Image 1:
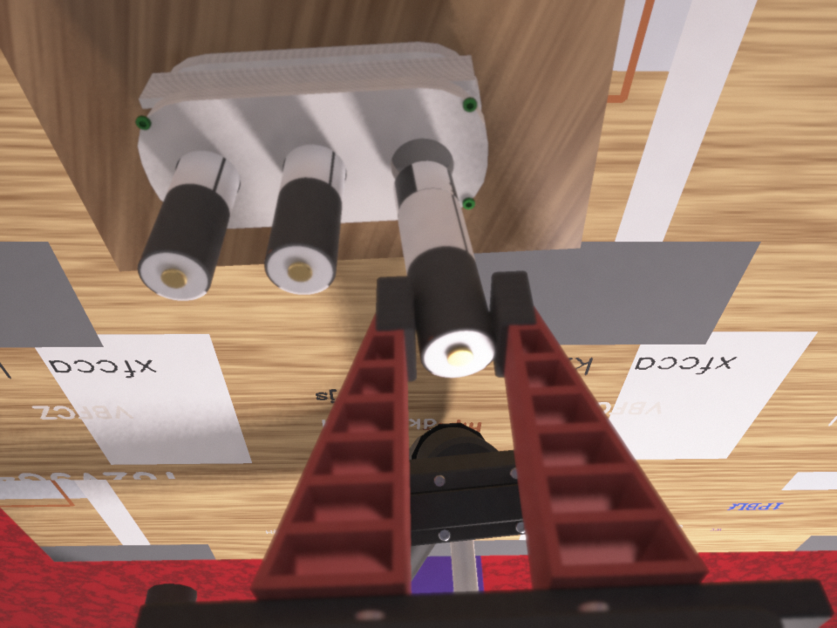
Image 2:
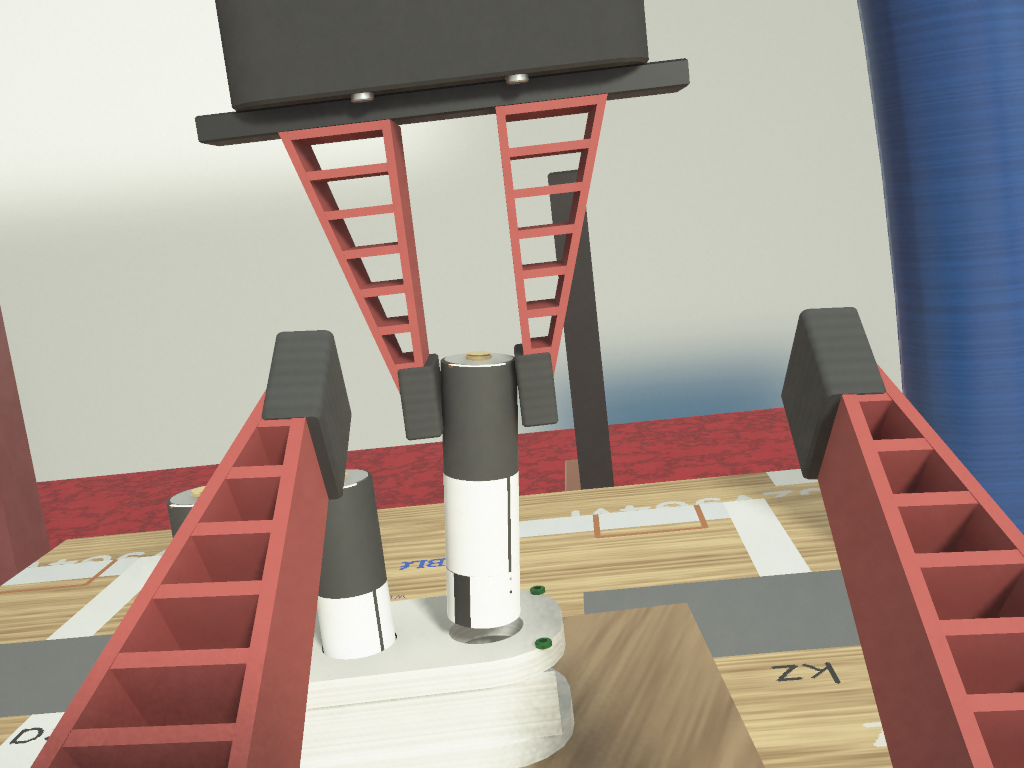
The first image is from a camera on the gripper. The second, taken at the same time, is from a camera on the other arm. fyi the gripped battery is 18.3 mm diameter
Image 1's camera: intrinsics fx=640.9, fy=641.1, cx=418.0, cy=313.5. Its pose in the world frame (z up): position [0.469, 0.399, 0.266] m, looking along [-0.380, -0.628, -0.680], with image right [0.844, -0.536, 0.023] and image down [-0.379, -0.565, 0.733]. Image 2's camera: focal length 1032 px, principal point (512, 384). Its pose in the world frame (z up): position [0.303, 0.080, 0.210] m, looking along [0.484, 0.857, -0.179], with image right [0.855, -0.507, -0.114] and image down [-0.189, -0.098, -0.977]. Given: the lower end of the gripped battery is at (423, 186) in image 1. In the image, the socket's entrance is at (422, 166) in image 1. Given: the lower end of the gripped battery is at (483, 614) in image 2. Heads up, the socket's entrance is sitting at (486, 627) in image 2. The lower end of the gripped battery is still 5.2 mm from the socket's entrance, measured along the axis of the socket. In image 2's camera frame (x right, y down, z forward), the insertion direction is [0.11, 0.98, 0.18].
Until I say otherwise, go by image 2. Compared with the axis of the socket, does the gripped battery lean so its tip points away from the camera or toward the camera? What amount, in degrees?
Away, 1 degree
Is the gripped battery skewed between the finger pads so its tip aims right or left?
Left
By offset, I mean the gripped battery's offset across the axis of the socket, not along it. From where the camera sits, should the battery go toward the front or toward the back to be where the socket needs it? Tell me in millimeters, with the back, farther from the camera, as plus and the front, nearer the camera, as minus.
+3.5 mm
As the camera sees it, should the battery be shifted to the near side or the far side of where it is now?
the far side
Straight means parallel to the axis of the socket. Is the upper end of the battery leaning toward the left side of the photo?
No
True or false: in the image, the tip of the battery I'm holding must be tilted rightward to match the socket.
True
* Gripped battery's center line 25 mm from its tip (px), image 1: (435, 241)
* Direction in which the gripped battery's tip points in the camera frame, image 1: [-0.12, -0.74, 0.67]
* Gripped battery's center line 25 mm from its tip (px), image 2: (481, 518)
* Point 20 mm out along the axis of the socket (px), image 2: (476, 553)
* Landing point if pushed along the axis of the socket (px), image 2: (486, 633)
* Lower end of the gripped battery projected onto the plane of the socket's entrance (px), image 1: (422, 176)
